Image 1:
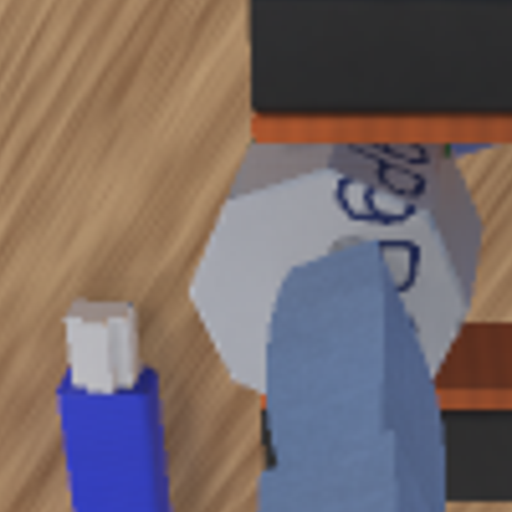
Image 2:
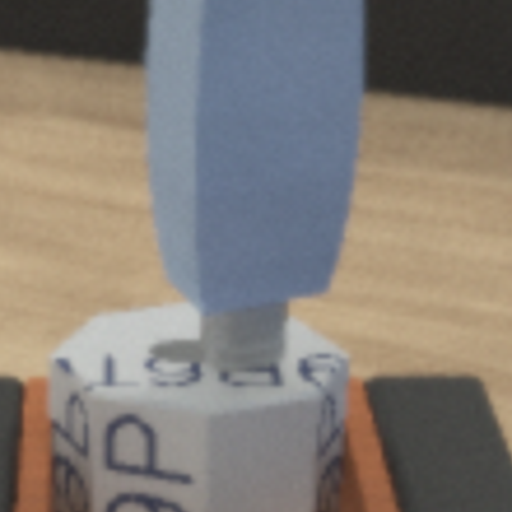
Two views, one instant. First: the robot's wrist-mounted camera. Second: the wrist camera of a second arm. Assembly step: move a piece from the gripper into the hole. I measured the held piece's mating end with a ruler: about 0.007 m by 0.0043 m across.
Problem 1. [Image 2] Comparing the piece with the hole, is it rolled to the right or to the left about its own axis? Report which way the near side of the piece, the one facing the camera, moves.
right
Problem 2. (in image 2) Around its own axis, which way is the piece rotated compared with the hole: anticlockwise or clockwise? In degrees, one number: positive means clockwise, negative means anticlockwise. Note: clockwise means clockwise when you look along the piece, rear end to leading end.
-21
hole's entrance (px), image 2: (196, 351)
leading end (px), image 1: (357, 271)
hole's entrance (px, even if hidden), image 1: (329, 304)
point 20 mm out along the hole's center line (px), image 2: (201, 107)
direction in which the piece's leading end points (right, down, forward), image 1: [0.00, -0.56, 0.83]
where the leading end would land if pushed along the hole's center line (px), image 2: (242, 362)
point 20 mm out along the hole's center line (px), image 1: (294, 427)
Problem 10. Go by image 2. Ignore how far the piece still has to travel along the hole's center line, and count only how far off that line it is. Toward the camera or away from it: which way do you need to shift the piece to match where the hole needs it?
Away
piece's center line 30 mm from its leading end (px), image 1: (357, 466)
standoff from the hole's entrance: 0.5 mm
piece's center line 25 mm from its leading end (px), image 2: (254, 55)
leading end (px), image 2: (242, 357)
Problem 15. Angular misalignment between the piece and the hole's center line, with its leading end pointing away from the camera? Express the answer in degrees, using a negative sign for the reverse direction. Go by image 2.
7
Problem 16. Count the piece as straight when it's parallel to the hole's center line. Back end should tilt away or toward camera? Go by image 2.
away
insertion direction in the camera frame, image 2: [0.00, 0.95, 0.30]
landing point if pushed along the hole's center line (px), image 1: (358, 268)
